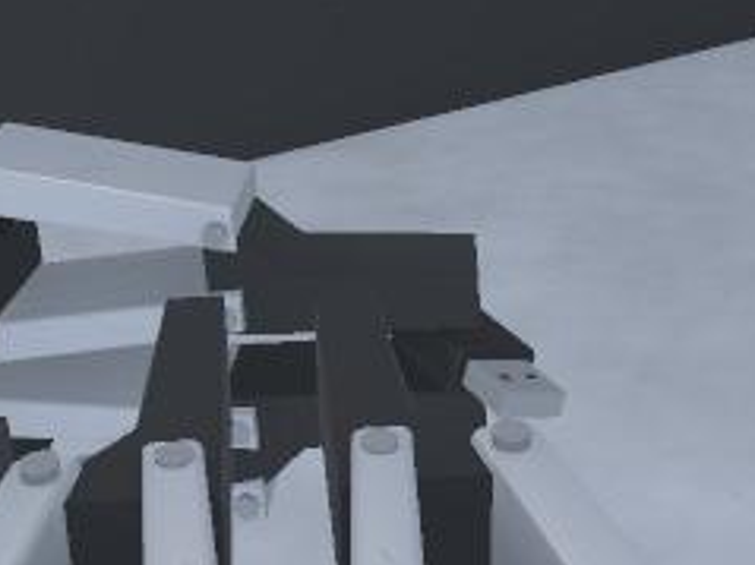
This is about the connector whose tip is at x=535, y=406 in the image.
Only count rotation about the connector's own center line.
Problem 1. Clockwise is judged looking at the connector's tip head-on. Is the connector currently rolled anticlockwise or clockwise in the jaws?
clockwise
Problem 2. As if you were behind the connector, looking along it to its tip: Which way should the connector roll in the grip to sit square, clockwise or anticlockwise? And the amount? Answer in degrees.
clockwise, 16.6 degrees
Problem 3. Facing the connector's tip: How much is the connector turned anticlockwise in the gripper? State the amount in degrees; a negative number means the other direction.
-16.6
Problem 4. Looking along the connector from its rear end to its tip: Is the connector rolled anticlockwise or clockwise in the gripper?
anticlockwise
